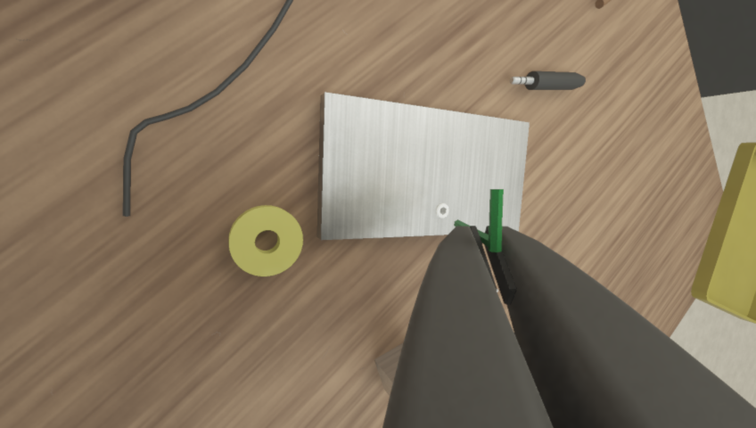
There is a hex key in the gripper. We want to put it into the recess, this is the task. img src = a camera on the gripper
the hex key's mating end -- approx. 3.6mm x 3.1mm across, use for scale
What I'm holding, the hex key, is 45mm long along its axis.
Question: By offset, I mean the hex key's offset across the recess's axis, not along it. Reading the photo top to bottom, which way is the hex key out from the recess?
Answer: Toward the bottom
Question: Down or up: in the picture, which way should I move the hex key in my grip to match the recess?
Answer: up
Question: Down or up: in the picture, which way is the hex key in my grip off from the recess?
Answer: down
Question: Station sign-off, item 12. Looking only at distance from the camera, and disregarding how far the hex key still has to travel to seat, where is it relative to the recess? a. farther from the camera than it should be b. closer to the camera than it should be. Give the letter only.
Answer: b
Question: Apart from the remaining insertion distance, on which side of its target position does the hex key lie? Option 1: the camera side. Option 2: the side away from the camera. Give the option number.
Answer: 1
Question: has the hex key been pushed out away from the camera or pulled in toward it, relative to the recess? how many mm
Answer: pulled in toward the camera, 6.0 mm
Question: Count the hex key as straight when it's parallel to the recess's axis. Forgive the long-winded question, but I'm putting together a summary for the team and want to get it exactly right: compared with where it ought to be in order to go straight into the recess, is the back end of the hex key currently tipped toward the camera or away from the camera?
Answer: Toward
